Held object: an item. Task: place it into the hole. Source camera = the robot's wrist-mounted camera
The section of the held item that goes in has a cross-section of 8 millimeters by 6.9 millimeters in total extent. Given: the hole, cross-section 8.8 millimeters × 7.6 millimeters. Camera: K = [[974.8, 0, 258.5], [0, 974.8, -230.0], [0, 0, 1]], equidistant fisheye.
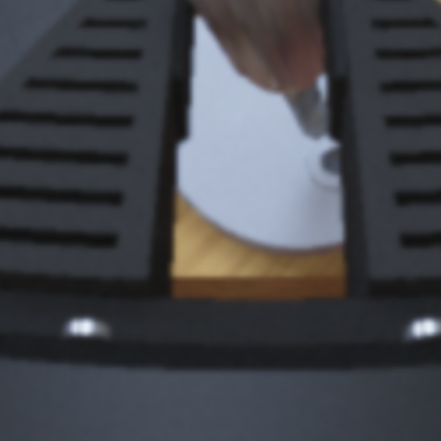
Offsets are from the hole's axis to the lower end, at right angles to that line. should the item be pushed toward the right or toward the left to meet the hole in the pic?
toward the right

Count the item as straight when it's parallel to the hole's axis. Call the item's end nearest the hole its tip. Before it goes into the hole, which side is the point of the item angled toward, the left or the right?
It's angled toward the right.

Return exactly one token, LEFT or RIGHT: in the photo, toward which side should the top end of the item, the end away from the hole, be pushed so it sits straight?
RIGHT

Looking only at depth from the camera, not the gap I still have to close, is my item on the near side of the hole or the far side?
It's on the far side.

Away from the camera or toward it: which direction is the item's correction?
Toward the camera.

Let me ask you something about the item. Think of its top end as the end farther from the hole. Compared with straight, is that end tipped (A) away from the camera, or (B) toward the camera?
B
